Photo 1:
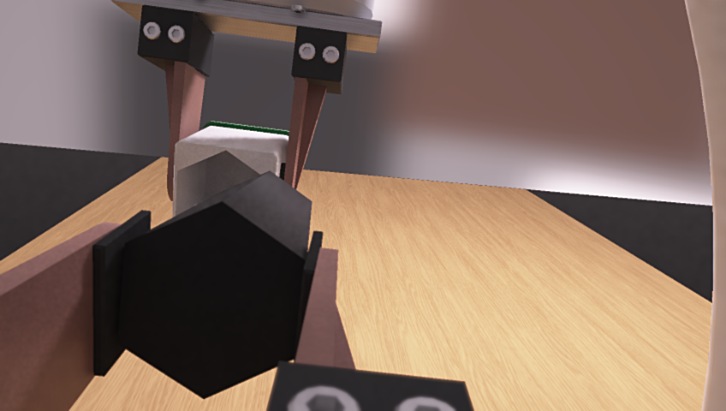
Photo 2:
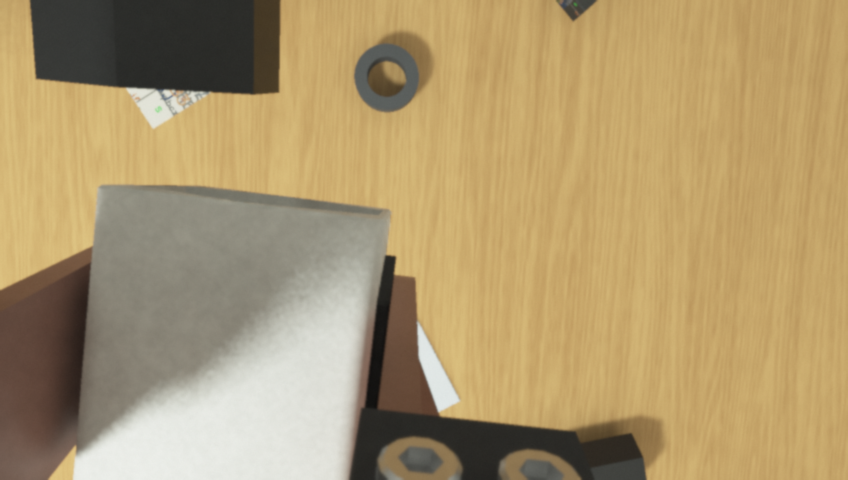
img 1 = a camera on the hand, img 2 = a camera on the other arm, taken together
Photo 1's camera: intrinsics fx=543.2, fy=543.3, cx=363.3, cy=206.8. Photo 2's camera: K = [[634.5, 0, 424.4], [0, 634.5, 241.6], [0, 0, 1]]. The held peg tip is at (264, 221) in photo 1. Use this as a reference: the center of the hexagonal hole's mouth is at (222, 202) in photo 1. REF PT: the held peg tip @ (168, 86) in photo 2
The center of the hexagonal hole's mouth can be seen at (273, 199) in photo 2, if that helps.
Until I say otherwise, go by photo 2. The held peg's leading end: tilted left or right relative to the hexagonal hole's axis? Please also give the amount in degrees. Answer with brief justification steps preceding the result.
Leading end at (168, 86)
10 mm back along its center line: (166, 12)
If it were straight, that would be at (175, 14)
The difference has a component of 7.9 px left
At about 7.85 px/mm, that's 7.9 / 7.85 = 1.0 mm
Its tail end leans asin(1.0 / 10) = 6° that way, so its leading end points right
So: 6° right
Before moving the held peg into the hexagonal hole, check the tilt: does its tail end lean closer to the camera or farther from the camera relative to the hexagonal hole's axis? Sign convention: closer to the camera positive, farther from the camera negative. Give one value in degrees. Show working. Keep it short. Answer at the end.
If it were straight, the held peg would be seen about 96° from end-on
It's seen about 88° from end-on
Its tail end leans 96 - 88 = 8° closer to the camera, so its leading end points farther from the camera
So: 8
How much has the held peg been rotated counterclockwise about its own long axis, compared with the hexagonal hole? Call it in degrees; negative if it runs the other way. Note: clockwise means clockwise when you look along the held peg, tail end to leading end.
0
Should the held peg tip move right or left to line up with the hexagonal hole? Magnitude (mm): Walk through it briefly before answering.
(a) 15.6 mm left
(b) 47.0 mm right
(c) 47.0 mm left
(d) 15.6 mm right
Leading end at (168, 86), hexagonal hole at (273, 199)
Gap along the axis ≈ 14.0 mm
Pushed straight in, it lands at (159, 185)
Its miss has a component of 114.7 px left
Scale that way ≈ 7.35 px/mm
Offset = 114.7 / 7.35 = 15.6 mm
So: d
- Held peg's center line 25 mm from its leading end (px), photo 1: (255, 235)
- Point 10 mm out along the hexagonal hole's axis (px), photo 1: (215, 211)
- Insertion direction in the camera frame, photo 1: [-0.01, -0.27, 0.96]
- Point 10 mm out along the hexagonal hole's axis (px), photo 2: (280, 129)
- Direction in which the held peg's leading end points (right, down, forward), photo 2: [-0.07, 0.97, 0.24]
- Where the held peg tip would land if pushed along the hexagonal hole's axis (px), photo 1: (271, 209)
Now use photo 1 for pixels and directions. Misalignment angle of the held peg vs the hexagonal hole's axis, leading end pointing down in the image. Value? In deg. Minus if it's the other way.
9
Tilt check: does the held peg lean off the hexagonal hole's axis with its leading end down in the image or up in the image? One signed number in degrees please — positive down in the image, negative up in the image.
9
